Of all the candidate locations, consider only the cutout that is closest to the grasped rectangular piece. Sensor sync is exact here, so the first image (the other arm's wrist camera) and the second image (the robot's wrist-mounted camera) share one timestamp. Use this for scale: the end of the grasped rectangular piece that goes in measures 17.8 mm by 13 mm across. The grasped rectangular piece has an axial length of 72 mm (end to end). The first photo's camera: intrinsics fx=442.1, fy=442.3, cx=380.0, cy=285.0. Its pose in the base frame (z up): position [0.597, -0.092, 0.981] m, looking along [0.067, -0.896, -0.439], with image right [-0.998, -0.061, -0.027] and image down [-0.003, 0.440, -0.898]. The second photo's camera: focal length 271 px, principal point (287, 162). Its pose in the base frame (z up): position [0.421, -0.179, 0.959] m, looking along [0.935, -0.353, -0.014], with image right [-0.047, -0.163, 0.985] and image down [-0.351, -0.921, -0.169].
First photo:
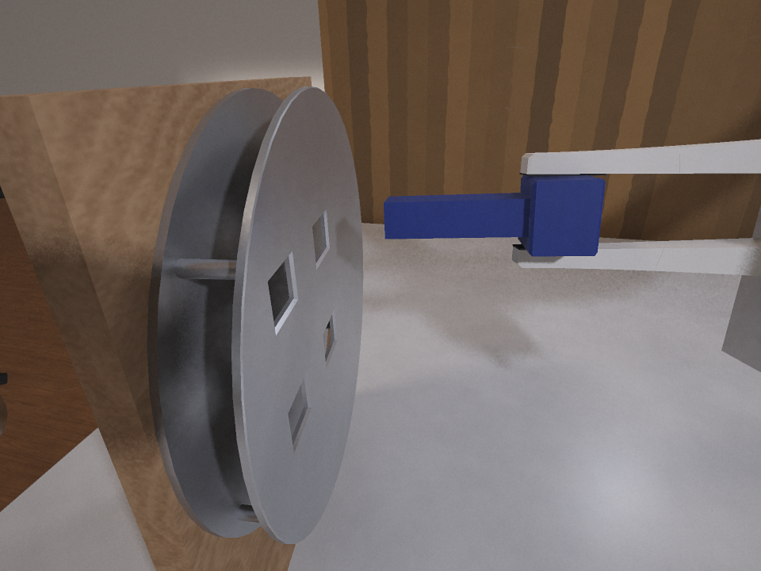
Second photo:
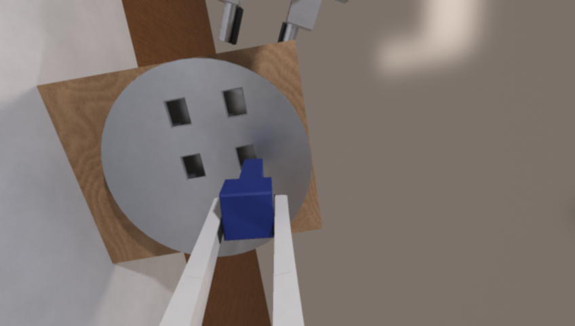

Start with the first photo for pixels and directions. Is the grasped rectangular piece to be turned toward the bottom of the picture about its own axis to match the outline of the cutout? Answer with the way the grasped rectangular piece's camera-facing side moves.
Yes
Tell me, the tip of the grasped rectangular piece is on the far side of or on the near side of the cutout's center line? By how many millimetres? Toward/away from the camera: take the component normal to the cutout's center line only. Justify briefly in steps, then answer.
The first photo: leading end at (387, 217), cutout at (321, 238)
The second photo: leading end at (254, 170), cutout at (246, 158)
Let g be the gap along the axis, d the offset away from the first photo's camera, and s the offset downward in the first photo
s ≈ -8.3 mm
In the first photo it looks 24.1 mm out along the axis: 0.97 g + 0.25 d + 0.01 s = 24.1
In the second photo it looks 6.6 mm out along the axis: 0.3 g + 0.93 d + 0.22 s = 6.6
Solving: g = 24.6 mm, d = 1.1 mm
Answer: 1.1 mm to the far side
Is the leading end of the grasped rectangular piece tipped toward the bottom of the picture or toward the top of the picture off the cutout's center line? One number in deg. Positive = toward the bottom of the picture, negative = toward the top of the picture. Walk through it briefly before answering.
Leading end at (387, 217)
50 mm back along its center line: (526, 213)
If it were straight, that would be at (525, 218)
The difference has a component of 4.7 px toward the top of the picture
At about 2.84 px/mm, that's 4.7 / 2.84 = 1.7 mm
Its rear end leans asin(1.7 / 50) = 2° that way, so its leading end points toward the bottom of the picture
Answer: 2
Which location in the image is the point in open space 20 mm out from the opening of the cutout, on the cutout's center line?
(373, 239)
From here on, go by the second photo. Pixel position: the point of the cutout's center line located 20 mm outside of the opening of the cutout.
(244, 165)
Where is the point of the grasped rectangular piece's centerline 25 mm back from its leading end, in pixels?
(252, 182)
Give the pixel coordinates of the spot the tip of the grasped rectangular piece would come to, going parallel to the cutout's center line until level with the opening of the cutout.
(256, 160)
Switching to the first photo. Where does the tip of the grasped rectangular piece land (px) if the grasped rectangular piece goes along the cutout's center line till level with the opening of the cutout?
(322, 216)
